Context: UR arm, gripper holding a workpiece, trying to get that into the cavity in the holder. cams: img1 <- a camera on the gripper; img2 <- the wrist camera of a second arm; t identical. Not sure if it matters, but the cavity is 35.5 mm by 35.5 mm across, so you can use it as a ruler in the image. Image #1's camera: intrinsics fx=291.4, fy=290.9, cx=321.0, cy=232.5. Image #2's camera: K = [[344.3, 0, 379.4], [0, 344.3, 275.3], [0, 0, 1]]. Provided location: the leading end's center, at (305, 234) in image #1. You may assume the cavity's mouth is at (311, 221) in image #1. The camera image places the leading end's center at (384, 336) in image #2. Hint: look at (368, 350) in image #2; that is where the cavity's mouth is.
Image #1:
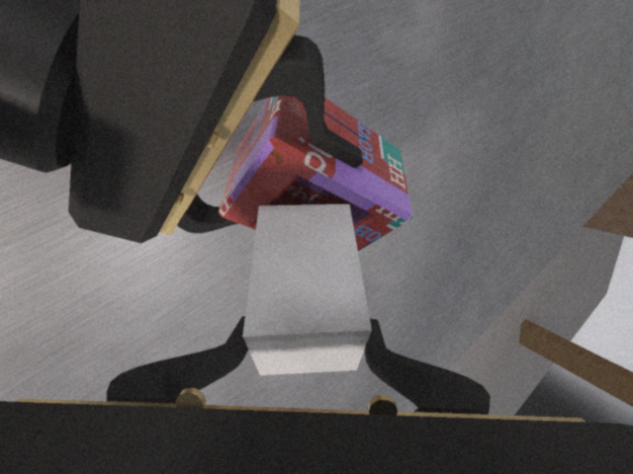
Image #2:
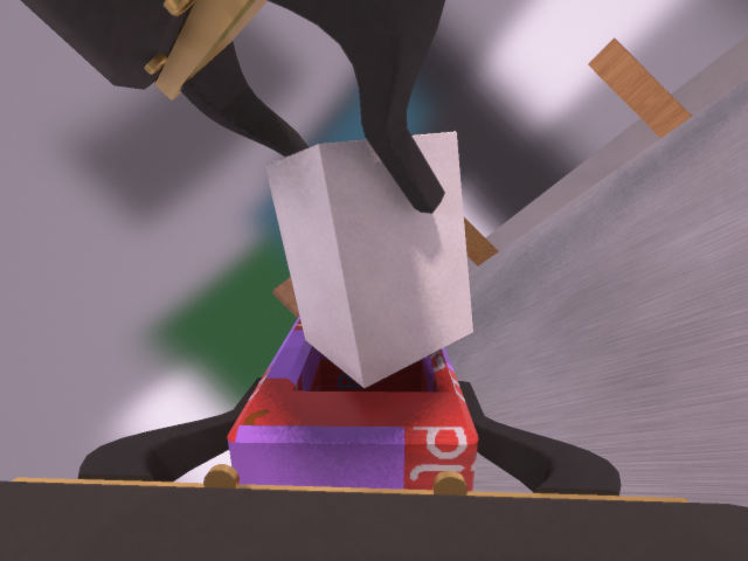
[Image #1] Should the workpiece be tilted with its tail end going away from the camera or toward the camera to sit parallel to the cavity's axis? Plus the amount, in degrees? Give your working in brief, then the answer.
Leading end at (305, 234)
50 mm back along its center line: (308, 353)
If it were straight, that would be at (295, 358)
The difference has a component of 4.3 px toward the camera
At about 0.66 px/mm, that's 4.3 / 0.66 = 6.5 mm
Its tail end leans asin(6.5 / 50) = 7° that way, so its leading end points away from the camera
Answer: Away, 7°

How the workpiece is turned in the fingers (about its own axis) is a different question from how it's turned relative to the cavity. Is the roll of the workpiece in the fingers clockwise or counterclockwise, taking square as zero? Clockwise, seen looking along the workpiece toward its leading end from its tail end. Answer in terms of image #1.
Clockwise

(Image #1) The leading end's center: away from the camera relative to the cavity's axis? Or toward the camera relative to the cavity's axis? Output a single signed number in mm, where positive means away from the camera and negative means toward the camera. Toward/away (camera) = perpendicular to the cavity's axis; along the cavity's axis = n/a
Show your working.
Image #1: leading end at (305, 234), cavity at (311, 221)
Image #2: leading end at (384, 336), cavity at (368, 350)
Let g be the gap along the axis, d the offset away from image #1's camera, and s the offset to the right in image #1
s ≈ -2.3 mm
In image #1 it looks 5.8 mm out along the axis: 0.8 g + 0.6 d + 0.01 s = 5.8
In image #2 it looks 4.6 mm across the axis (right is positive): 0.88 d - 0.48 s = 4.6
Solving: g = 4.3 mm, d = 4.0 mm
Answer: +4.0

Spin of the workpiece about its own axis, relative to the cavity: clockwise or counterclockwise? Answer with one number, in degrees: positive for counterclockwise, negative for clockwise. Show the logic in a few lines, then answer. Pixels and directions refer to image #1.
Across its leading end, its midline runs from (264, 235) to (345, 233)
Matched to the cavity, that would run from (269, 219) to (337, 247)
So it's rolled about 34° counterclockwise
Answer: +34

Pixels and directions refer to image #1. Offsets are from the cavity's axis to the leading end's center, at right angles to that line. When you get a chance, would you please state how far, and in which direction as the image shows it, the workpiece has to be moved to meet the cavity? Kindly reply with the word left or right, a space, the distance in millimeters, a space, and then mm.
right 2.3 mm

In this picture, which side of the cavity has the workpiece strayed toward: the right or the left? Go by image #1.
It has strayed toward the left.

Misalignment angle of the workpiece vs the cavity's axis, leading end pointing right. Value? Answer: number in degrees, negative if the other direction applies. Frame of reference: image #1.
-5

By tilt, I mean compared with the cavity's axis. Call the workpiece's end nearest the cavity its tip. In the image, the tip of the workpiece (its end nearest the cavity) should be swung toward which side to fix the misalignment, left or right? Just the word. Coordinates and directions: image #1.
right
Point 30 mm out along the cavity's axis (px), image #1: (307, 286)
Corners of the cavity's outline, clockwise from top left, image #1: (298, 179), (371, 217), (320, 251), (255, 225)
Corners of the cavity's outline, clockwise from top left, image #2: (318, 324), (423, 325), (440, 387), (291, 386)
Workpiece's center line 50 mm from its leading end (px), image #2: (355, 153)
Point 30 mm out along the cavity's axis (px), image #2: (368, 248)
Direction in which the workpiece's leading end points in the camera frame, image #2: [0.15, 0.95, 0.27]
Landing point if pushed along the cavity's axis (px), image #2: (384, 350)
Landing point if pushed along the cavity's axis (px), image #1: (305, 226)

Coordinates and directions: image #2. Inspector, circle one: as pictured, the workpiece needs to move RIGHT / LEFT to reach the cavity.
Left

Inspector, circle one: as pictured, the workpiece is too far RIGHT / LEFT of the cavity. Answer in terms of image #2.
Right
